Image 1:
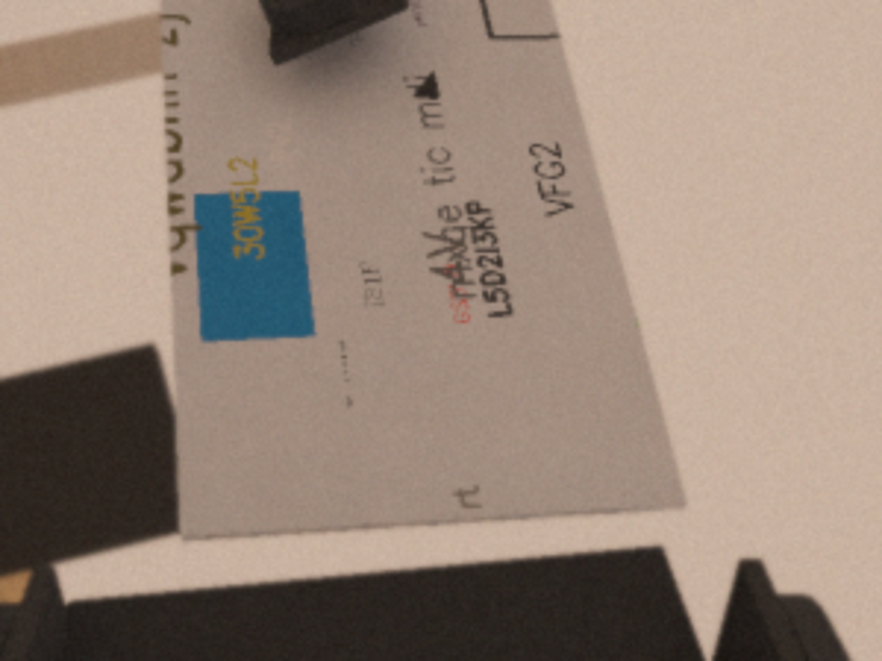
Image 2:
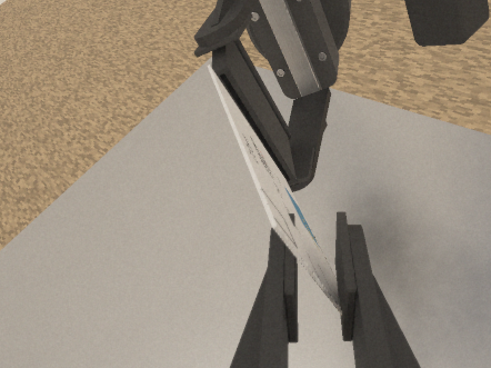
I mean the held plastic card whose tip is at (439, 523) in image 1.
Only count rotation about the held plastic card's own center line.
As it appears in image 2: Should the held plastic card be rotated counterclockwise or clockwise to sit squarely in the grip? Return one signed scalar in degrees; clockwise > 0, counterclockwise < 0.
25
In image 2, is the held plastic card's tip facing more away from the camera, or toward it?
away
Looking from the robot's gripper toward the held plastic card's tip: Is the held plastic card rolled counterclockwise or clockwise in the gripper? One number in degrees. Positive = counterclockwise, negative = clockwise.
25
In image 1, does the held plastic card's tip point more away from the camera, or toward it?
toward
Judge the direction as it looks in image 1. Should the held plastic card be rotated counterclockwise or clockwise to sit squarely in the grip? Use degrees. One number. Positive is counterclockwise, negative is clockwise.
25
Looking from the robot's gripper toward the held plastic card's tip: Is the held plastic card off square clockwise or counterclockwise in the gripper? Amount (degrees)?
25° counterclockwise
